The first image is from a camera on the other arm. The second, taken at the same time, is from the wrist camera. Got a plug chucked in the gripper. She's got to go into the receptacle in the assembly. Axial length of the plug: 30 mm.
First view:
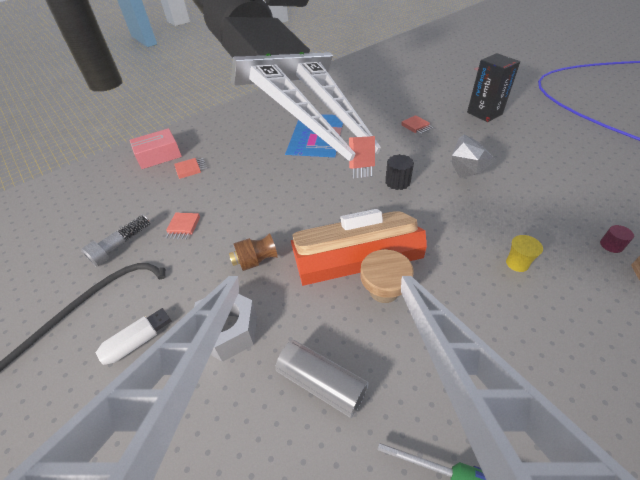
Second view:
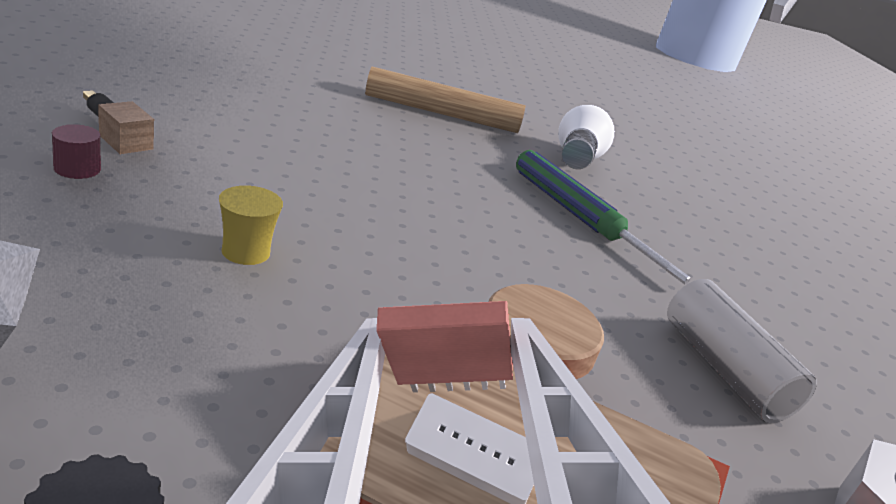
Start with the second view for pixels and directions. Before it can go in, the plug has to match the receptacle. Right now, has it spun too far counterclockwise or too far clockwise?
counterclockwise

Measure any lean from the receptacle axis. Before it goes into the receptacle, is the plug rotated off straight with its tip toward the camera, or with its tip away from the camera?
It's rotated with its tip toward the camera.

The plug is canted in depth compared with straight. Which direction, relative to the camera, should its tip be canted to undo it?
Away from the camera

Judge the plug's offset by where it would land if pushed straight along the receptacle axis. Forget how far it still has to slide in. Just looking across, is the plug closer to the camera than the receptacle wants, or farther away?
farther away

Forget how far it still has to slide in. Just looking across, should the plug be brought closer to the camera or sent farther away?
closer

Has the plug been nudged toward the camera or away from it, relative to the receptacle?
Away from it

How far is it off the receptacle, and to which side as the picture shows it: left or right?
4.6 mm to the left

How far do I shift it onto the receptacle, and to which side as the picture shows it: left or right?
4.6 mm to the right

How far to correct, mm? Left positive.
-4.6 mm

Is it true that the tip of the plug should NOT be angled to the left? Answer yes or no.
no

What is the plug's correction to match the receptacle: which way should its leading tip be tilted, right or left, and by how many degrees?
Left, 6 degrees

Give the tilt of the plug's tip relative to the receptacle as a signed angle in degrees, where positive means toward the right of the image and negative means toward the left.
+6°
